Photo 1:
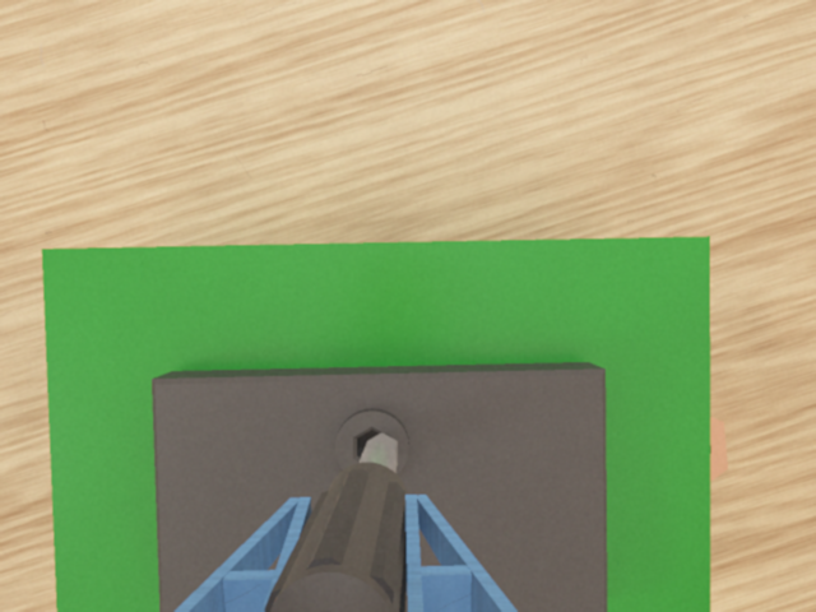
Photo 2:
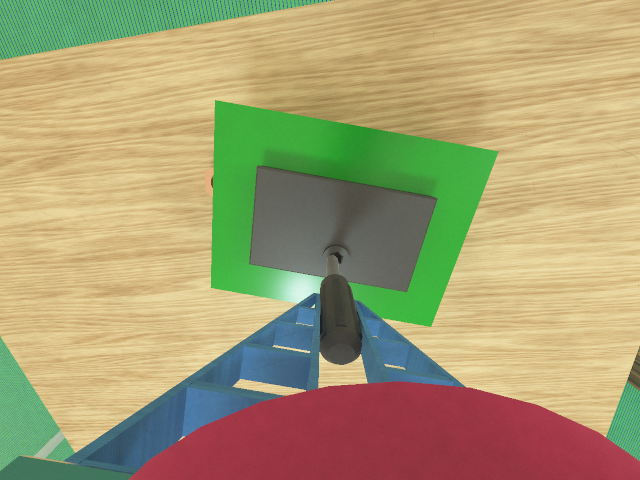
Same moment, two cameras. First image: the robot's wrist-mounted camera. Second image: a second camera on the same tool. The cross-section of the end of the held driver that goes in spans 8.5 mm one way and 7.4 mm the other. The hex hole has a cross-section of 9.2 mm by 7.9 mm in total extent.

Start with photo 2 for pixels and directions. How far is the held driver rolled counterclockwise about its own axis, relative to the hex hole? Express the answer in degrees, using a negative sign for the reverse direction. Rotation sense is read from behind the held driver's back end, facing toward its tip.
0
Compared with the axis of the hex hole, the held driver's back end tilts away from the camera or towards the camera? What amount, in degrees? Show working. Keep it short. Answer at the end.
If it were straight, the held driver would be seen about 22° from end-on
It's seen about 23° from end-on
Its back end leans 23 - 22 = 1° away from the camera, so its tip points towards the camera
So: away, 1 degree
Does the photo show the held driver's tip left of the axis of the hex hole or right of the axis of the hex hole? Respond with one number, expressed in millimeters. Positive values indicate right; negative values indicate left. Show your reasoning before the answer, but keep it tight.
Tip at [331, 259], hex hole at [335, 258]
Gap along the axis ≈ 2.5 mm
Pushed straight in, it lands at [331, 258]
Its miss has a component of 3.9 px left
Scale that way ≈ 1.43 px/mm
Offset = 3.9 / 1.43 = 2.7 mm
So: -2.7
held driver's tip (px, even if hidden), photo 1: [382, 449]
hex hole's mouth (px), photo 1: [372, 447]
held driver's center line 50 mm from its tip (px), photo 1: [360, 528]
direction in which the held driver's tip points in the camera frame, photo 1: [0.03, -0.03, 1.00]
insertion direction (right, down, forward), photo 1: [-0.02, -0.04, 1.00]
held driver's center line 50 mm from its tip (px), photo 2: [335, 299]
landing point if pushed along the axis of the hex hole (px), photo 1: [382, 446]
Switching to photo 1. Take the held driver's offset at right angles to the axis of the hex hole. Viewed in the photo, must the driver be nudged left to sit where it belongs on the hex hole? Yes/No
Yes
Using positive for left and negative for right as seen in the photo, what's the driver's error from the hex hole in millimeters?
-2.6 mm
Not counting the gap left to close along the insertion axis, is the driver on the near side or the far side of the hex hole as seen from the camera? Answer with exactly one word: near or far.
near
